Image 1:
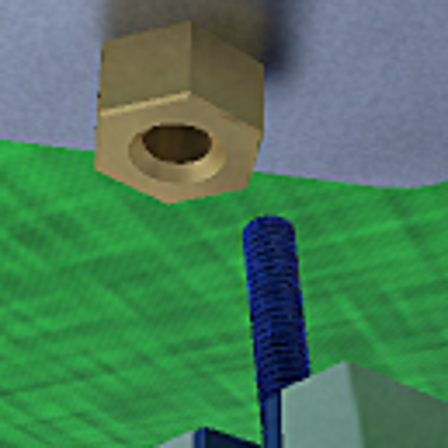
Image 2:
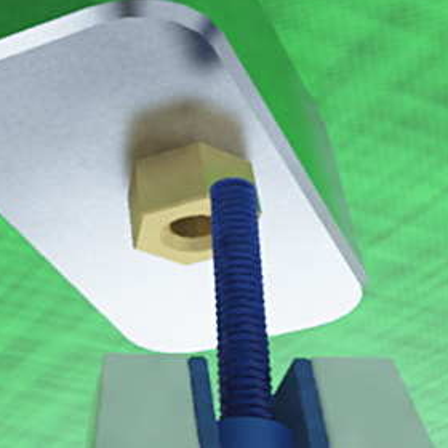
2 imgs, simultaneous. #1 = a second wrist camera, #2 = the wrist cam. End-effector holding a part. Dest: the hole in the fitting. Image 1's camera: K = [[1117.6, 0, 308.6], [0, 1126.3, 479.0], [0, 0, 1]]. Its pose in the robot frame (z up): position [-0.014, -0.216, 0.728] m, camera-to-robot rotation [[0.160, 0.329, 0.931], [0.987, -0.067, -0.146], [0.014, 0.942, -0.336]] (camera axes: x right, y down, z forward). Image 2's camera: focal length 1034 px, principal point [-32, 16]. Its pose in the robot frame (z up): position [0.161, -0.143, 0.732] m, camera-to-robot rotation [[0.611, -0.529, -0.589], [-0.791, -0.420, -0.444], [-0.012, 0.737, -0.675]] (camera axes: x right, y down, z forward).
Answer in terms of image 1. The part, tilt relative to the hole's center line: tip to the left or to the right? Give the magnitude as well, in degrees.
left, 5 degrees
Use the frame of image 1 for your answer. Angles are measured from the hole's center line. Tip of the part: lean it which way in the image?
Right
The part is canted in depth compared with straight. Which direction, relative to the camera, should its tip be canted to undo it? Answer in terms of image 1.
Toward the camera
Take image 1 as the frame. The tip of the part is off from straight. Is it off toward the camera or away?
away
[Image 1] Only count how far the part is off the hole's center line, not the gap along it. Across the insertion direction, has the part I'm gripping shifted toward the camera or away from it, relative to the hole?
It has shifted away from the camera.
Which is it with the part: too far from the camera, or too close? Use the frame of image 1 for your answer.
Too far from the camera, 11 mm.
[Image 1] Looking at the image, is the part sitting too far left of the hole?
No
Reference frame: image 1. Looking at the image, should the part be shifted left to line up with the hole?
Yes
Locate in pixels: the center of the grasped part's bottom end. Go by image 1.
[268, 230]
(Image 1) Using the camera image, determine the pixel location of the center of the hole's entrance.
[177, 154]
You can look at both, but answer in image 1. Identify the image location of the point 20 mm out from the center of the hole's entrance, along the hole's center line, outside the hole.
[171, 330]
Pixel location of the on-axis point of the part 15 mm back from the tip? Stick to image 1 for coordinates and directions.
[280, 347]
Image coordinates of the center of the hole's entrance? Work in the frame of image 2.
[196, 233]
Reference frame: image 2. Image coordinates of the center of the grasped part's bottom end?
[232, 189]
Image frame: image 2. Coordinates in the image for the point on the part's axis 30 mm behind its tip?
[247, 422]
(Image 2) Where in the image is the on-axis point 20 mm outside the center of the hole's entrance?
[218, 373]
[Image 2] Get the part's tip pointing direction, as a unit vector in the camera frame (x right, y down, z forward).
[0.12, -0.72, 0.68]
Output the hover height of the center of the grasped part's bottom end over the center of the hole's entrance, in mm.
2 mm
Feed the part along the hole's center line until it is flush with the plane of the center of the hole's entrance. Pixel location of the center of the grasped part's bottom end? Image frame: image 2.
[230, 176]
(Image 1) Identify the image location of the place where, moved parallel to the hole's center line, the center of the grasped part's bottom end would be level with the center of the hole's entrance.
[268, 215]
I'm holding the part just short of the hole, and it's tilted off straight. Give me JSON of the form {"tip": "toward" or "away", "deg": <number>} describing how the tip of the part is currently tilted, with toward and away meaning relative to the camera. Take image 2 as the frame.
{"tip": "away", "deg": 3}
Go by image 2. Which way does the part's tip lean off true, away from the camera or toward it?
Away
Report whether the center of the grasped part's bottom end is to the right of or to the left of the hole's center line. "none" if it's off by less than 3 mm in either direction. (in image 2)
right
